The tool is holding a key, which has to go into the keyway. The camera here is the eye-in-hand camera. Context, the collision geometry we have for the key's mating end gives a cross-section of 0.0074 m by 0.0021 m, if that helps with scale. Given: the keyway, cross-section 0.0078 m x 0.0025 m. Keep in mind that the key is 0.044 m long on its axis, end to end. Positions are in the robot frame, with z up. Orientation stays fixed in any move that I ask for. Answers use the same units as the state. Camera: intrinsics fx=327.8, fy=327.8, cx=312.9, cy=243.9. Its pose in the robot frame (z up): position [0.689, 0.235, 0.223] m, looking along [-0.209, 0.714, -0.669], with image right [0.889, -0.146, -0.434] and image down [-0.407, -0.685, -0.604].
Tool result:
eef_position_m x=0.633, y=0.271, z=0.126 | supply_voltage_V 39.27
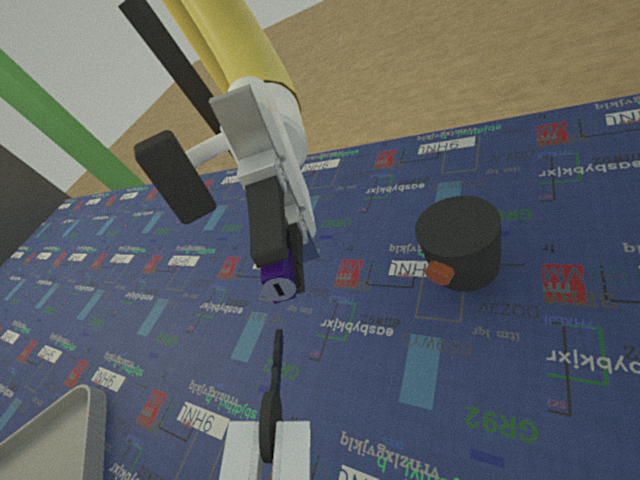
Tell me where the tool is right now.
x=0.633, y=0.271, z=0.126
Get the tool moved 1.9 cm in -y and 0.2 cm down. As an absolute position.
x=0.633, y=0.252, z=0.124
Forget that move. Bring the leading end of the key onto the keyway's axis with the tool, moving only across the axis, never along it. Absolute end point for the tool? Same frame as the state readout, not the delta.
x=0.639, y=0.272, z=0.135
